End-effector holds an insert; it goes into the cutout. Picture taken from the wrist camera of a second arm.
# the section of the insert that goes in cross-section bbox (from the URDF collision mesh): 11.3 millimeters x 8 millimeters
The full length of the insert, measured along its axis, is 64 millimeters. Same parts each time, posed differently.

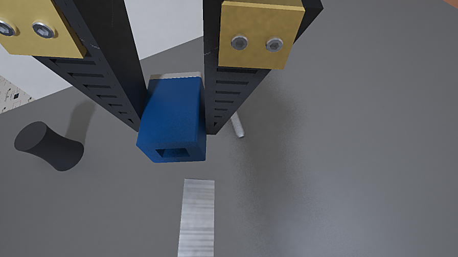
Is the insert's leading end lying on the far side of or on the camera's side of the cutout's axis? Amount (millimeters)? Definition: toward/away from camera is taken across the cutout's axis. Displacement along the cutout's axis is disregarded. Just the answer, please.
Far side, 1.0 mm
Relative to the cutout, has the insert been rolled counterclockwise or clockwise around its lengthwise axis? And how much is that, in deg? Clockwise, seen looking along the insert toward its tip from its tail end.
Clockwise, 18°
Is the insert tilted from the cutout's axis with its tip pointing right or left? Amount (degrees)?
0°
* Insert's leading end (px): (198, 182)
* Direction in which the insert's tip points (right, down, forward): [-0.02, -0.83, 0.56]

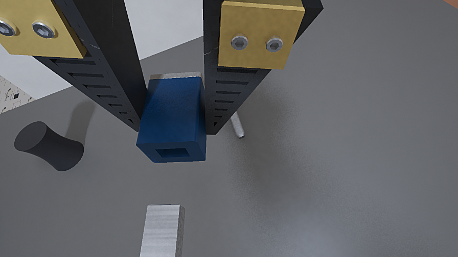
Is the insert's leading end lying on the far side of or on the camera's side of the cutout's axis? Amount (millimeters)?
0.0 mm
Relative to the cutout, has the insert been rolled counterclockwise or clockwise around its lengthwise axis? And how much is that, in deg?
0°
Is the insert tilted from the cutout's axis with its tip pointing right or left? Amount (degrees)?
0°
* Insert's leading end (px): (167, 206)
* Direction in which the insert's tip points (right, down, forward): [-0.01, -0.87, 0.49]

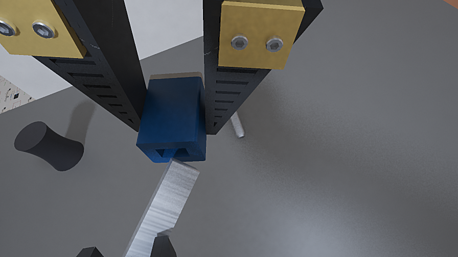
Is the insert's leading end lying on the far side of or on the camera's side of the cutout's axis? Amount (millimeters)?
Camera's side, 1.2 mm
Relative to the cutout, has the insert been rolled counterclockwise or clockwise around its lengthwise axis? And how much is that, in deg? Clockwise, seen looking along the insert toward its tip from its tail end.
Clockwise, 30°
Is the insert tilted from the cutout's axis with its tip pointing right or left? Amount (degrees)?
Right, 20°
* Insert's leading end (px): (185, 164)
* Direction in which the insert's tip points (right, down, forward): [0.42, -0.90, 0.12]

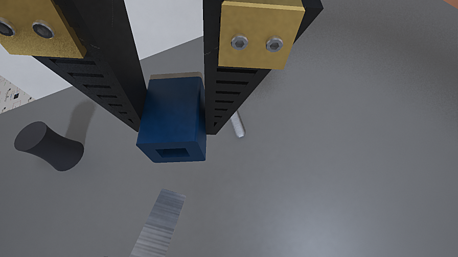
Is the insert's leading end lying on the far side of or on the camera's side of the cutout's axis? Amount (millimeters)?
Far side, 22.1 mm
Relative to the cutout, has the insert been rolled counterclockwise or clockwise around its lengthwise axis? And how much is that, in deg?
Clockwise, 20°
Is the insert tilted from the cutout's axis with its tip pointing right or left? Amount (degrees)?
Right, 14°
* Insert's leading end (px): (173, 196)
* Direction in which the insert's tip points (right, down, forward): [0.12, -0.53, 0.84]

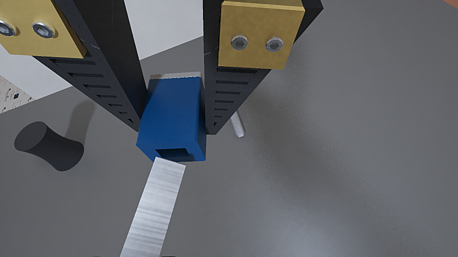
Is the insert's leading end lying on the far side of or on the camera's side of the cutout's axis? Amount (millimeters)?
Camera's side, 2.3 mm
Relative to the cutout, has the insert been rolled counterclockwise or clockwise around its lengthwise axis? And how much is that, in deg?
Clockwise, 24°
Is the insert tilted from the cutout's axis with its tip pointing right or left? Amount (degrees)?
Right, 11°
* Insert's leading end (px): (170, 162)
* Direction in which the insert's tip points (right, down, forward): [0.19, -0.87, 0.44]

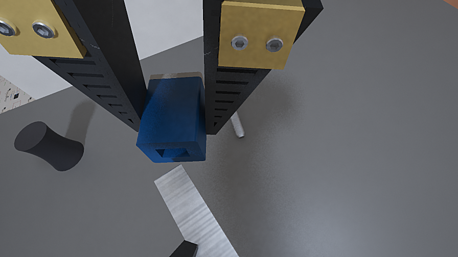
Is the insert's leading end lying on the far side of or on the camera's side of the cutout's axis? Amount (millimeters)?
Camera's side, 0.3 mm
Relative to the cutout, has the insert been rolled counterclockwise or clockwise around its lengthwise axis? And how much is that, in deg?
0°
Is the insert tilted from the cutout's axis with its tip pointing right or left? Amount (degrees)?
Left, 32°
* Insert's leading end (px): (170, 175)
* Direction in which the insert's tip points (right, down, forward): [-0.57, -0.69, 0.45]

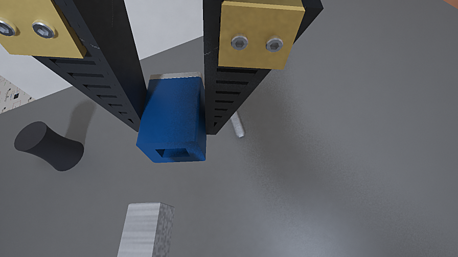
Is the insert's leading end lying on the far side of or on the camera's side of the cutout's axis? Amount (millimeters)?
Camera's side, 11.5 mm
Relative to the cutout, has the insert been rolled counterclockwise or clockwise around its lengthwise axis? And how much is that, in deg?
Counterclockwise, 15°
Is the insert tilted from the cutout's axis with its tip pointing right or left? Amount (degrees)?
Right, 2°
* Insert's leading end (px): (152, 205)
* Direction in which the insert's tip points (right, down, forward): [0.02, -0.88, 0.48]

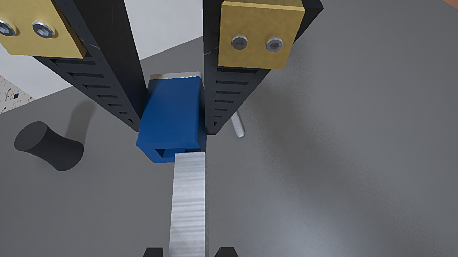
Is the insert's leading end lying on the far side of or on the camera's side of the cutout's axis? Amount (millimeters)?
Camera's side, 3.8 mm
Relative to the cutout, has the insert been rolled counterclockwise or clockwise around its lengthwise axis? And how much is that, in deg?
Clockwise, 1°
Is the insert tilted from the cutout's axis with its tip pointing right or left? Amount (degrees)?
Left, 2°
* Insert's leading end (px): (192, 155)
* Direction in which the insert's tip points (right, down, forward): [-0.05, -0.88, 0.47]
